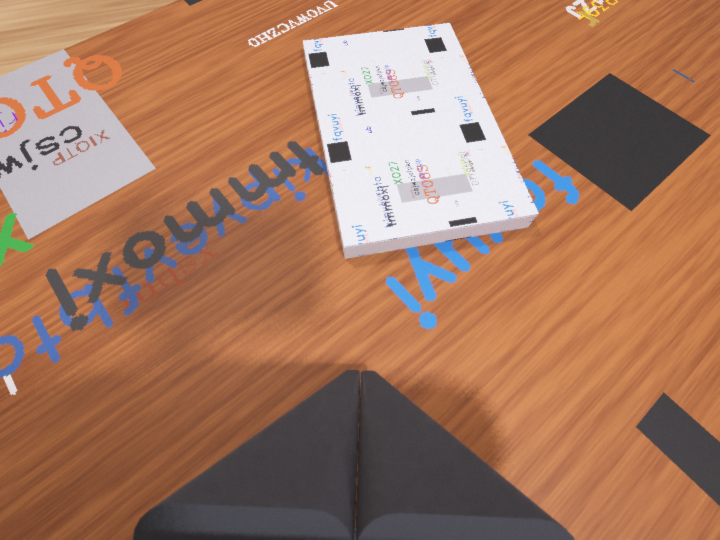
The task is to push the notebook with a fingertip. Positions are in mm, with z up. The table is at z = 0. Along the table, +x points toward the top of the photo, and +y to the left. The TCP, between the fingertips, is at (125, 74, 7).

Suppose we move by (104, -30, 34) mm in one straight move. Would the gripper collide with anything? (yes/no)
no

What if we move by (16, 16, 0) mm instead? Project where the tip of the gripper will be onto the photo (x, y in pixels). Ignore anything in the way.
(316, 339)
